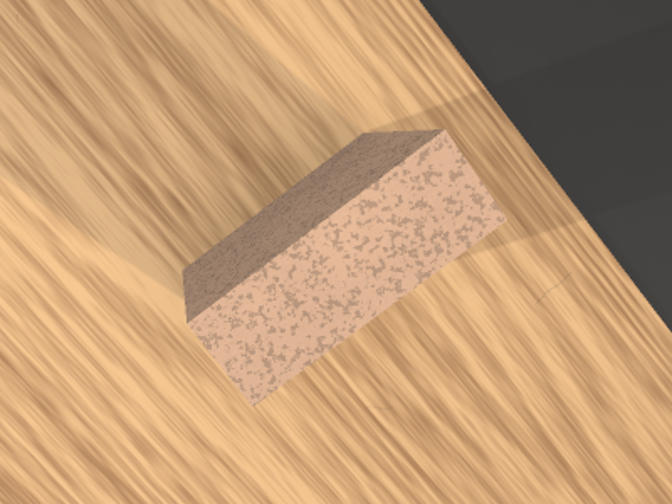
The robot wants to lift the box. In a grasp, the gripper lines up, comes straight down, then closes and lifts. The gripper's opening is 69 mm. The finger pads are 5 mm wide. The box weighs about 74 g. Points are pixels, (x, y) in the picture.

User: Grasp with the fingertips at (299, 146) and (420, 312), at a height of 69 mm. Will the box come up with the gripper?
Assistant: Yes
